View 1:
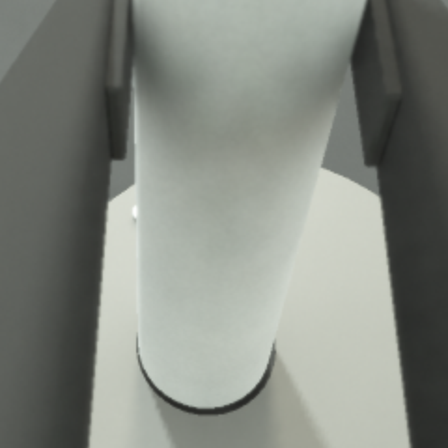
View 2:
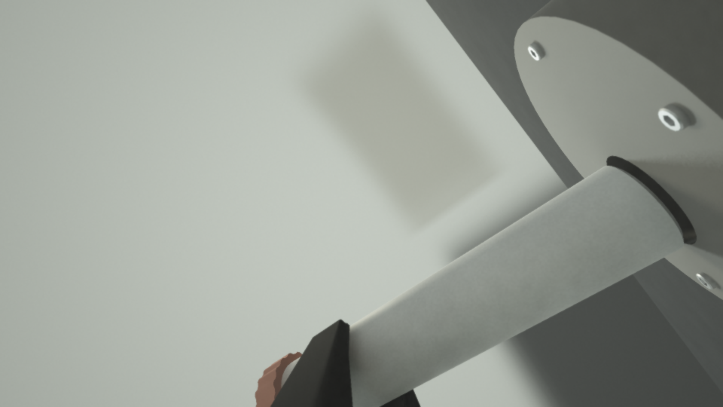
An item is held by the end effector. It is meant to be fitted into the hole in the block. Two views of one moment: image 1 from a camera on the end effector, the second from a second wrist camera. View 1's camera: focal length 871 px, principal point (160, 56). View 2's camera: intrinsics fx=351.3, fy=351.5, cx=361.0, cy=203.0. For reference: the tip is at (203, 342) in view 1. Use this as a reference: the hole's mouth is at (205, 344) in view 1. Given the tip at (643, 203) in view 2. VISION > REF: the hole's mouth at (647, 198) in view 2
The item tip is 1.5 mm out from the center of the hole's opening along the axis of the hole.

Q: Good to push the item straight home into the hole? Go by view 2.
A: Yes. It's lined up and straight, so guide it straight in.
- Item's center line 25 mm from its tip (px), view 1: (210, 287)
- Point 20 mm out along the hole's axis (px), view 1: (210, 301)
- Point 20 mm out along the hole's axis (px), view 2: (576, 240)
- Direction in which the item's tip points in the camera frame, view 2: [0.77, -0.57, -0.28]
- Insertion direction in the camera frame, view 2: [0.76, -0.58, -0.29]
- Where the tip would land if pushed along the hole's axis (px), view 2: (648, 200)
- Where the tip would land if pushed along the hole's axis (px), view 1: (203, 345)
